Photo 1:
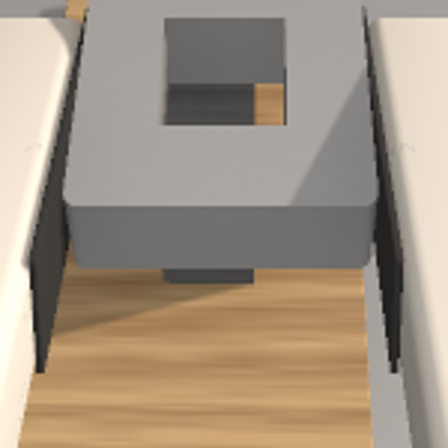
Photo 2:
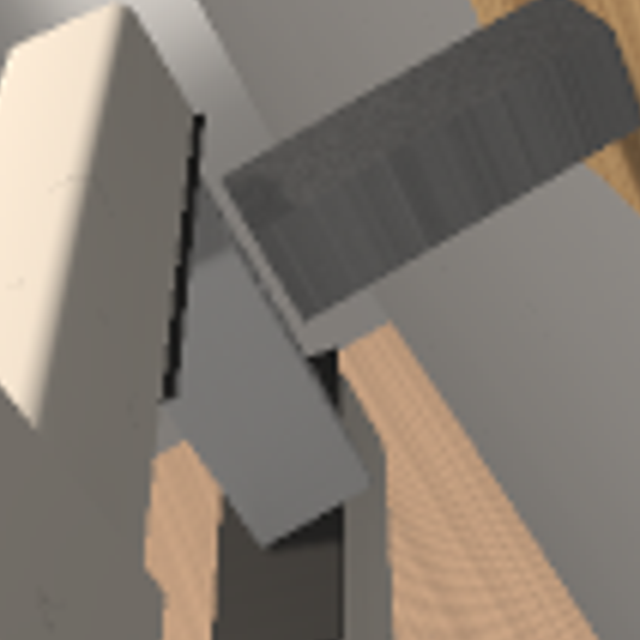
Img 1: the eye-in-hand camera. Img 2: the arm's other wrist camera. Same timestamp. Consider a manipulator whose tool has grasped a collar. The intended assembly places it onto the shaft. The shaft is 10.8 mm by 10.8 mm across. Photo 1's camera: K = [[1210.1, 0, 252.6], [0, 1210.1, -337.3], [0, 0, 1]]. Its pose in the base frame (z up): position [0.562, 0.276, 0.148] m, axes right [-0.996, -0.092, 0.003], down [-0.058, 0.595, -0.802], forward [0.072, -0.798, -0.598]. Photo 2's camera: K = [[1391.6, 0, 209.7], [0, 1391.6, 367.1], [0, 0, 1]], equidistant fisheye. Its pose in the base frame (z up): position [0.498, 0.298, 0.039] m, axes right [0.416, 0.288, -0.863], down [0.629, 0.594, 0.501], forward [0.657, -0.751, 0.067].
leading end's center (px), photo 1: (225, 134)
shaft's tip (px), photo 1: (203, 63)
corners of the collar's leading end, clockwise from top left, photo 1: (102, 21), (352, 21), (372, 270), (72, 270)
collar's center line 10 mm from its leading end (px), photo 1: (223, 73)
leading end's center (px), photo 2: (264, 288)
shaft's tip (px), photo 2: (261, 249)
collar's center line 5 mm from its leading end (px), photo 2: (212, 318)
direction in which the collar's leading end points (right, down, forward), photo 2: [0.86, -0.50, -0.08]
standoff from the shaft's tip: 1.4 mm
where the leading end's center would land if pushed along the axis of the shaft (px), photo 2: (279, 279)
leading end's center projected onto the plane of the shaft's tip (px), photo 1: (225, 142)
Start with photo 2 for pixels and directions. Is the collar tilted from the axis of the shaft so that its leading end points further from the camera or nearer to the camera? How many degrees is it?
0.6 degrees nearer
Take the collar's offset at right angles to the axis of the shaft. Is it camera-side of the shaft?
Yes.
